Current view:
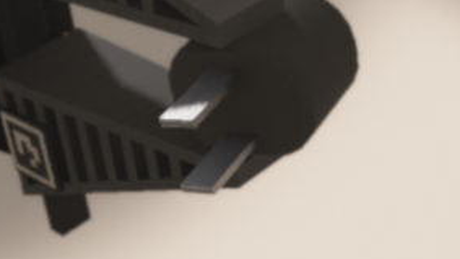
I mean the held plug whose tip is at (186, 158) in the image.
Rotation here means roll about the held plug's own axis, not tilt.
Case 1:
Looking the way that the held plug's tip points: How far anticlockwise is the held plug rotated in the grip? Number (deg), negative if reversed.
-8.4
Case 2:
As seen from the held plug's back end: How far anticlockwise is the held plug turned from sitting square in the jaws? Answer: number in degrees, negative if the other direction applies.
-8.4
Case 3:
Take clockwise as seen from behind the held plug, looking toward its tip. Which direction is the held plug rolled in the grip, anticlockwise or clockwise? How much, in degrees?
8.4° clockwise
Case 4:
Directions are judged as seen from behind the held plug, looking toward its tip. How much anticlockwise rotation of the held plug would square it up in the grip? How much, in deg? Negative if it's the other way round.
8.4
